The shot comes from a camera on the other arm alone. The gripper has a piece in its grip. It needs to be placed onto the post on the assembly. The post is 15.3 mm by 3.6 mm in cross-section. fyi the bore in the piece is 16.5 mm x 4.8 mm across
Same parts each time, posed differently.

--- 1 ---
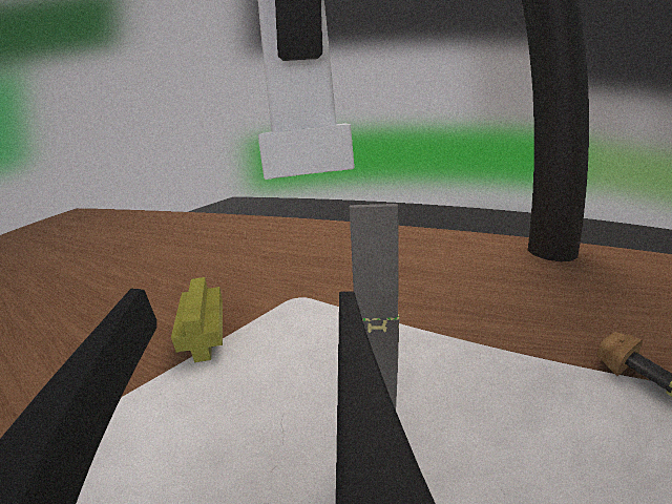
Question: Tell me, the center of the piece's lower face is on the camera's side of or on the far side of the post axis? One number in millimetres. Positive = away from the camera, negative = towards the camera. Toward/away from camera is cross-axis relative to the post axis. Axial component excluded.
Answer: -1.6
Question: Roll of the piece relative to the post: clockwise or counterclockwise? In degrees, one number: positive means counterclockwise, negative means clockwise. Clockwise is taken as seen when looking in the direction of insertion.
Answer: +10.3
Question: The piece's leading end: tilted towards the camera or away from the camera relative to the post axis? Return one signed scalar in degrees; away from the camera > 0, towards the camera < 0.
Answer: +2.2
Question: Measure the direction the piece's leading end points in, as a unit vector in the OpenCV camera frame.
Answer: [0.09, 0.92, 0.37]

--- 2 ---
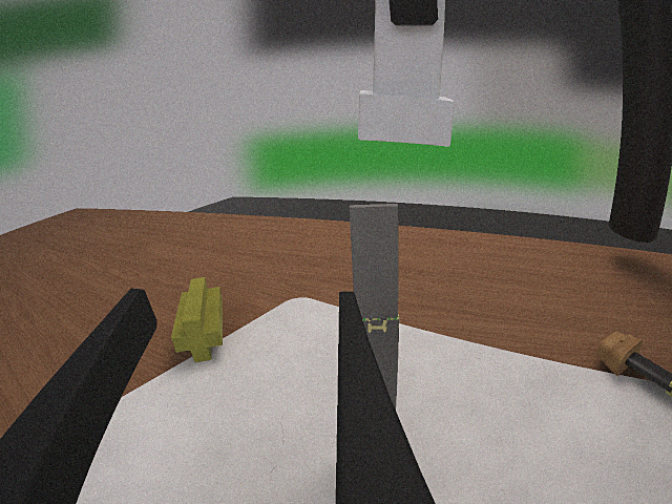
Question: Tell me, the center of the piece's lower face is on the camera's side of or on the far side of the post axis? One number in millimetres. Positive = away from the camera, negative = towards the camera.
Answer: -2.4
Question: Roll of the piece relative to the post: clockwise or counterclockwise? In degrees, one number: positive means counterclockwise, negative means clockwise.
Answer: 0.0
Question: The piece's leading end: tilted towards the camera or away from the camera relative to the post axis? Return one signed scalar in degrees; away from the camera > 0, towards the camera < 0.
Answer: +9.6
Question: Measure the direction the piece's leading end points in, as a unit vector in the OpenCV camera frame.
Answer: [-0.02, 0.87, 0.50]

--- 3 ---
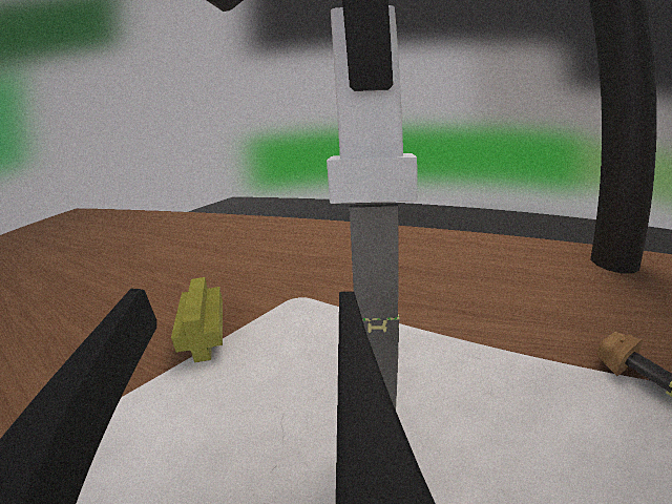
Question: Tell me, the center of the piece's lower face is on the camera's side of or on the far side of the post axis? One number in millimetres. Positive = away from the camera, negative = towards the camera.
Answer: 0.0
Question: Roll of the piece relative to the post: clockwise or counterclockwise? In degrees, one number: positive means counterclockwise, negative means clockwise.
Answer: 0.0
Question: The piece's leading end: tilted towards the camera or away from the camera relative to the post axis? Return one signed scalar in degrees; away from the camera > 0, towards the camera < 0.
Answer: +0.4
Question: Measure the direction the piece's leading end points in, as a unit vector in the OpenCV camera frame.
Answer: [0.06, 0.94, 0.34]

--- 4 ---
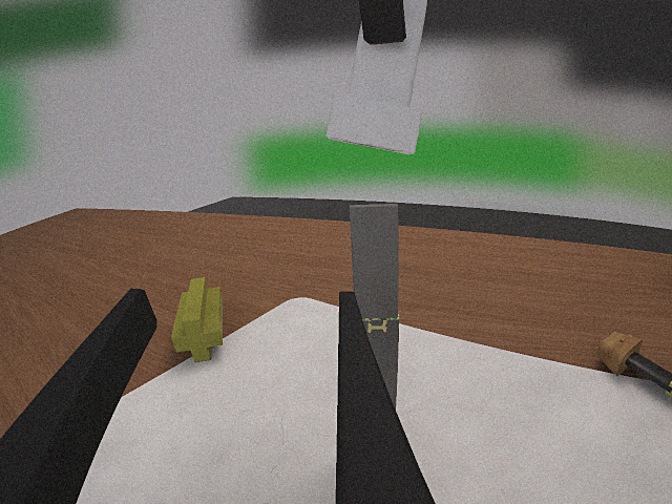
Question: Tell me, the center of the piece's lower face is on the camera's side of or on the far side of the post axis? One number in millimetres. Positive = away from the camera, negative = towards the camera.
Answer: +0.5
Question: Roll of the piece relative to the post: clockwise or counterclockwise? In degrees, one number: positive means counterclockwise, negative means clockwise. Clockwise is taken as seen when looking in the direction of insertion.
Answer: +0.3
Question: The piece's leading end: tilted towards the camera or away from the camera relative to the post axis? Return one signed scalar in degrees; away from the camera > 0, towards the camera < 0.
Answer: -5.8
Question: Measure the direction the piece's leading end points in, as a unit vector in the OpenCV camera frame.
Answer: [-0.18, 0.95, 0.26]

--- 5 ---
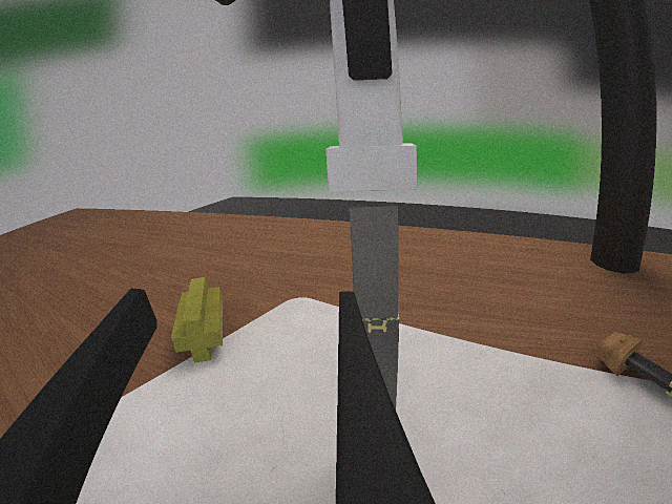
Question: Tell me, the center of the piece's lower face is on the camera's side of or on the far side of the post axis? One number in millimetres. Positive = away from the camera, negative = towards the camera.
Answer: 0.0
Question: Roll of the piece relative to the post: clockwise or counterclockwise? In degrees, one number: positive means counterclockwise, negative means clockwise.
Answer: 0.0
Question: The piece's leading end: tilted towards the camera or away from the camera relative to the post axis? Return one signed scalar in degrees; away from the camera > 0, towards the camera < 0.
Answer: 0.0
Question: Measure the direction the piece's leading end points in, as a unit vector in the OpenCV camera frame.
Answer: [0.06, 0.94, 0.34]

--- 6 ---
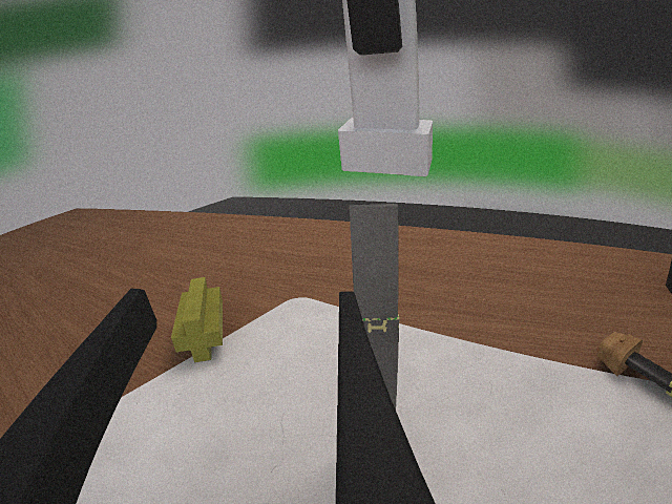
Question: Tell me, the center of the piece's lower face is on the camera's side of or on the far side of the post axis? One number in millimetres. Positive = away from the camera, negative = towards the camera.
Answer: +1.6
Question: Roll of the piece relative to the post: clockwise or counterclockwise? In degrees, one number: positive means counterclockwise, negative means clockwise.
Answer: -14.9
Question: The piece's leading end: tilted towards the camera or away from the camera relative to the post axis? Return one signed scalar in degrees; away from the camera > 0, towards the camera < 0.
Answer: +16.9
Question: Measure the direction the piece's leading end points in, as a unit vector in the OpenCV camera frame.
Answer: [0.10, 0.80, 0.59]

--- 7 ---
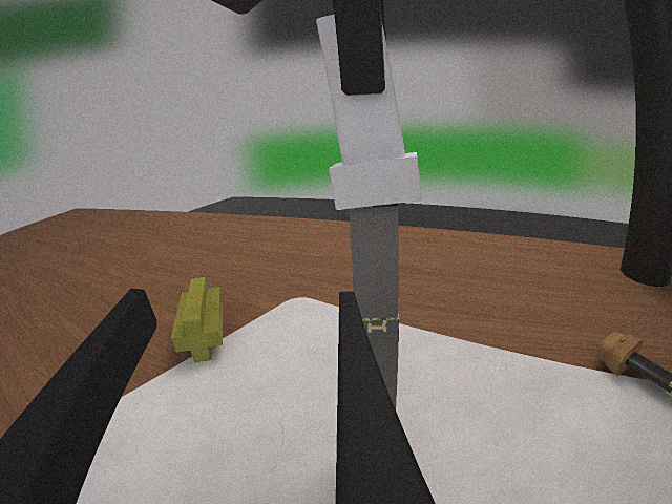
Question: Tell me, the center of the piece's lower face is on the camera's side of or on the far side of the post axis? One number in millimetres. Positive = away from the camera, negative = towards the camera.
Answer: 0.0
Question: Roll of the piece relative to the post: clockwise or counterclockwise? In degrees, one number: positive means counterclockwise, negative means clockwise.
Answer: -7.2
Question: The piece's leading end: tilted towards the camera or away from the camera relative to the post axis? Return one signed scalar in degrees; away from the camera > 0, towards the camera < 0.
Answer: 0.0
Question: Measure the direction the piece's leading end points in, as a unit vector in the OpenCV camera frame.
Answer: [0.17, 0.93, 0.32]

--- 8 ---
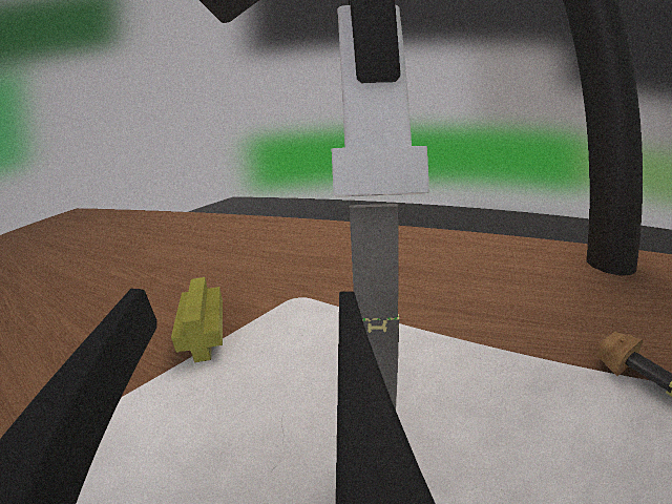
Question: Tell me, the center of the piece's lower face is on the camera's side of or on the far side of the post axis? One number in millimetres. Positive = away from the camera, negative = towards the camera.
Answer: -8.6
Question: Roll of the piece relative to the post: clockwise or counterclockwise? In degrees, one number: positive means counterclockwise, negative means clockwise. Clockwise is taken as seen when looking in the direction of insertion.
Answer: +3.2
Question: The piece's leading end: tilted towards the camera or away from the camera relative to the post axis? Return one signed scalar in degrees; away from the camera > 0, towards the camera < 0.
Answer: -12.3
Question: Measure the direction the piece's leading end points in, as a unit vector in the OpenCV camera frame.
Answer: [0.04, 0.99, 0.13]
